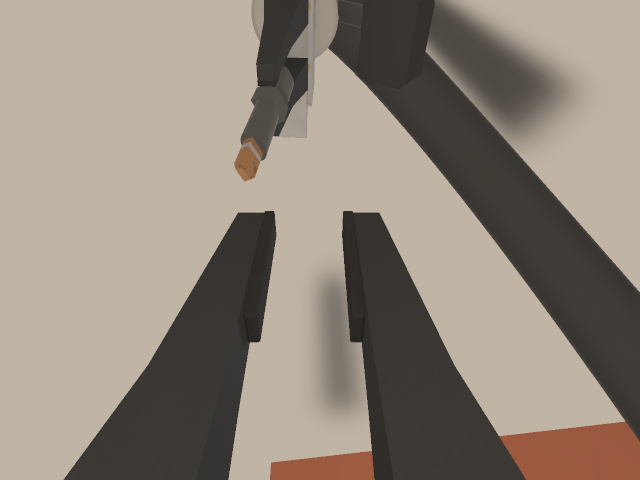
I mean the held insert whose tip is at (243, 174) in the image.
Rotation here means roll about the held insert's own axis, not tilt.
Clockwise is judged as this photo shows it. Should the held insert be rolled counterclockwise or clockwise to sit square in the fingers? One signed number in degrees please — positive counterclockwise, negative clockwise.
-27

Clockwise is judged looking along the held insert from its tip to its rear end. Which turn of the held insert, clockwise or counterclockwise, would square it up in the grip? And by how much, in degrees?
Clockwise, 27°

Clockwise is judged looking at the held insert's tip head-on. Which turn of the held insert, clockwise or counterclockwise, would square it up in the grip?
Clockwise

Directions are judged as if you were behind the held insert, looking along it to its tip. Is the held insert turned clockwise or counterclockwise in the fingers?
Clockwise
